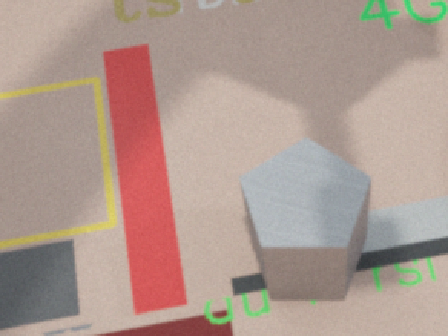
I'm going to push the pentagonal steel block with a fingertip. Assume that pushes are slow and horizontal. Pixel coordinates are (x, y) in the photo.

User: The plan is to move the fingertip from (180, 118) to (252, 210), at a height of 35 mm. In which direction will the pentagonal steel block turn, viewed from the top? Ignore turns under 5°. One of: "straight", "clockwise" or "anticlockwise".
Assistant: anticlockwise
